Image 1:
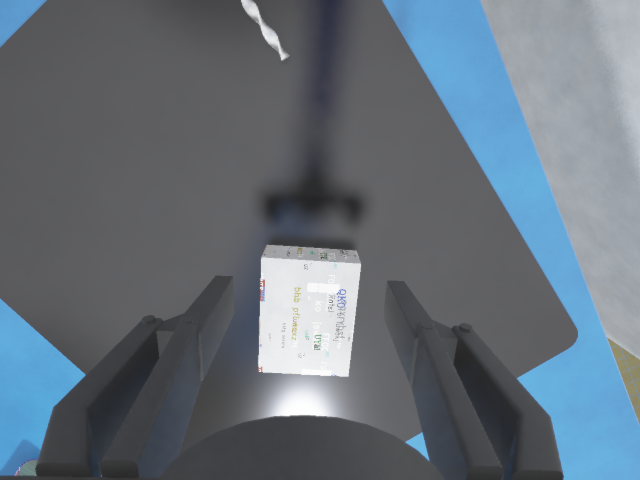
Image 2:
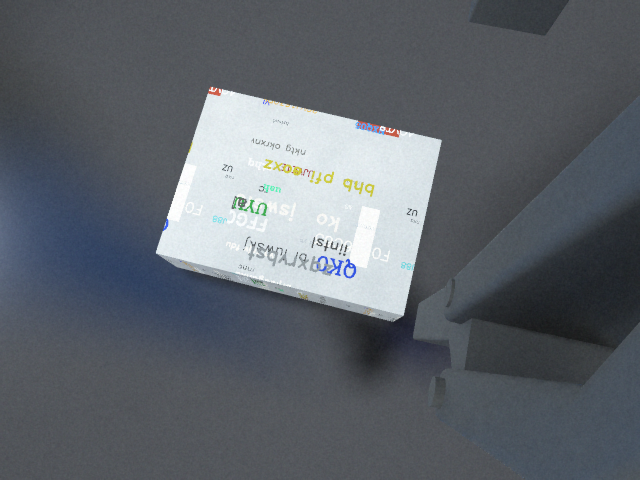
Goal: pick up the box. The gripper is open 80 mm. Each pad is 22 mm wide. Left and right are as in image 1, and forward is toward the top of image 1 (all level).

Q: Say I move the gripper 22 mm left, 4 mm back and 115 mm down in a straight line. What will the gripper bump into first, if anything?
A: The box
